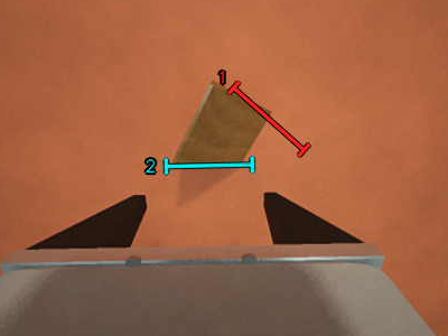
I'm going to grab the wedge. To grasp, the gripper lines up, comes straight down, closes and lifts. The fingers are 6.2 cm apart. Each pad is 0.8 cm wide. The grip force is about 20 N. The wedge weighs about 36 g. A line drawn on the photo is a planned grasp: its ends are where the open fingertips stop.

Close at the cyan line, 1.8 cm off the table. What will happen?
It slips out as the fingers close.
